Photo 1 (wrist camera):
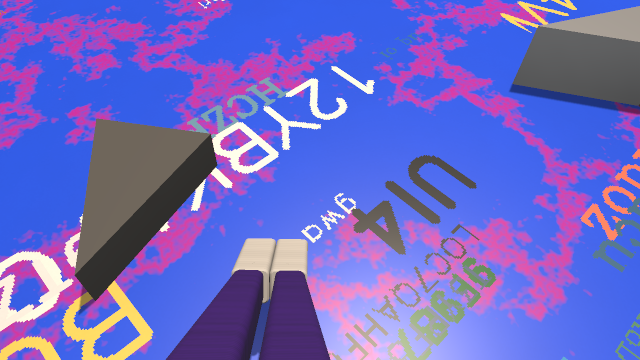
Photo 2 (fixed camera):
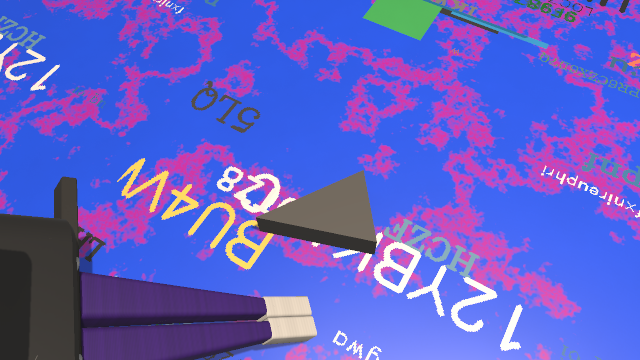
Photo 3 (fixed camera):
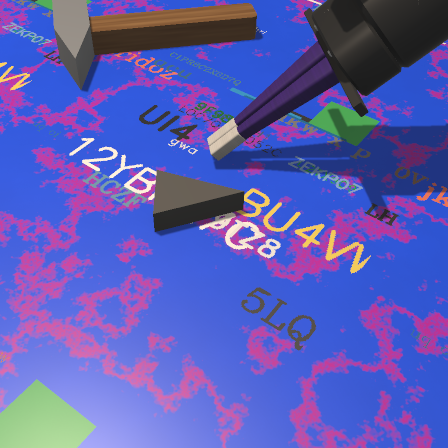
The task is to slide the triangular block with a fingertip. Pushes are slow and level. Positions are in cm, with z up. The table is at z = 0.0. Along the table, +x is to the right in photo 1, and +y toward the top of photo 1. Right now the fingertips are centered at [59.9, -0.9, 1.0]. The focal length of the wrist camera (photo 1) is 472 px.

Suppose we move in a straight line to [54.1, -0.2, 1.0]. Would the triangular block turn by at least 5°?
Yes.

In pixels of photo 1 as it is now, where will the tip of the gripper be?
[102, 232]

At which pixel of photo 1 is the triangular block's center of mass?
[138, 184]

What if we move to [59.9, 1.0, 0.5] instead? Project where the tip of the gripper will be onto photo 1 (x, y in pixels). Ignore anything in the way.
[281, 212]

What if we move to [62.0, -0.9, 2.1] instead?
[345, 236]
